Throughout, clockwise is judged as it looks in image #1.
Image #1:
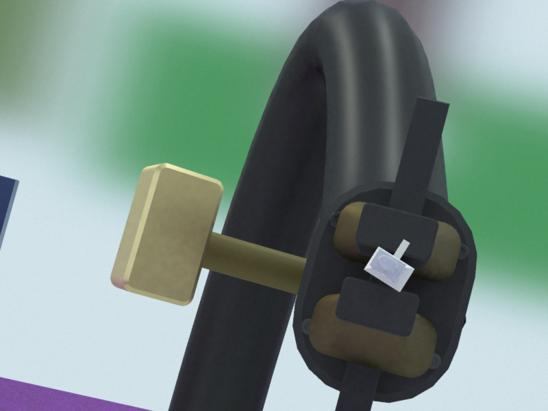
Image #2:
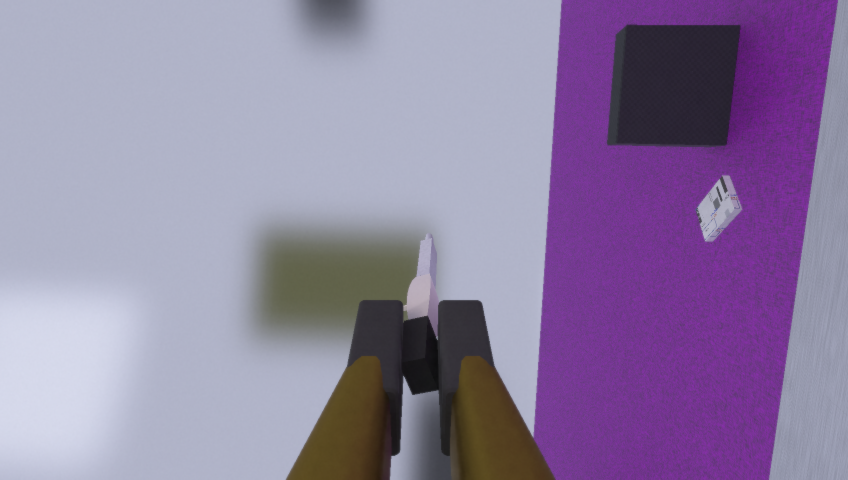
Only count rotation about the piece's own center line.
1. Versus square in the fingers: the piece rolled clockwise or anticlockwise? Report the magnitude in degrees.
clockwise, 18°
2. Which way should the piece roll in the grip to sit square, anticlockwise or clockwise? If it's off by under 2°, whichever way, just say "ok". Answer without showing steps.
anticlockwise
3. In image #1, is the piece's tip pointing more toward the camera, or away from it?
toward
